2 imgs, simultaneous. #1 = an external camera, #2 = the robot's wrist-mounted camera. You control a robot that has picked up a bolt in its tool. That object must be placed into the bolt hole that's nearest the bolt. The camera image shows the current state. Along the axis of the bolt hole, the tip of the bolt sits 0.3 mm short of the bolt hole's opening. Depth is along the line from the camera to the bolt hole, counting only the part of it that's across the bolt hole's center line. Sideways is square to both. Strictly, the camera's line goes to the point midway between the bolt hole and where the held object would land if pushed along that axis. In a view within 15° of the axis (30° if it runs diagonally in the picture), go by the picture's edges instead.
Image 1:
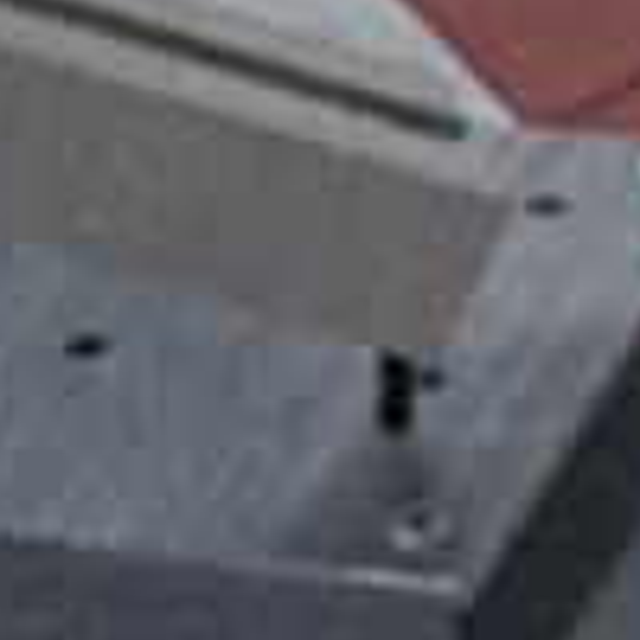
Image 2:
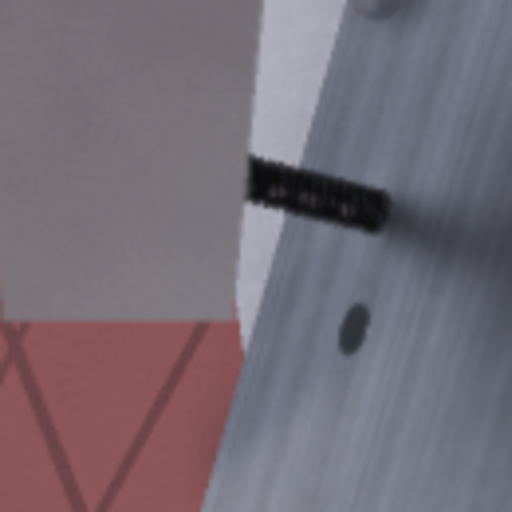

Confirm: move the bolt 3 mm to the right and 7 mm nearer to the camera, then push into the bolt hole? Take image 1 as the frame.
No. That move goes the wrong way. Tilt the bolt's back end 7° to the left, pivoting on its tip. Shift the bolt 3 mm to the right and 7 mm further from the camera. Then slide it straight in.
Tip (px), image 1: (393, 425)
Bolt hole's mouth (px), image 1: (424, 379)
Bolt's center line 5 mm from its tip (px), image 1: (395, 366)
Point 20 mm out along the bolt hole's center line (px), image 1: (395, 146)
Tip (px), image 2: (380, 213)
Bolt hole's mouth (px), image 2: (353, 329)
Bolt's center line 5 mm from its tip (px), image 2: (312, 195)
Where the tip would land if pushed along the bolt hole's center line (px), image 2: (384, 214)
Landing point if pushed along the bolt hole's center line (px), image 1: (394, 429)
